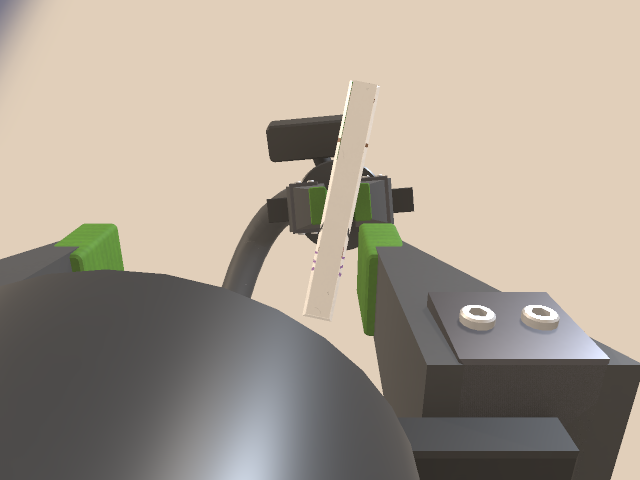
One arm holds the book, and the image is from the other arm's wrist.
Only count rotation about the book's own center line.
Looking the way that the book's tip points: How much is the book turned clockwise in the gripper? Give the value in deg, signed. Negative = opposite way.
-16
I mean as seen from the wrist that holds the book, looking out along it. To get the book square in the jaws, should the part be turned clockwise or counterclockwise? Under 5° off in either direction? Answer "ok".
Clockwise
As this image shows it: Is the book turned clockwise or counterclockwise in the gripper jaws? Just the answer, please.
Clockwise
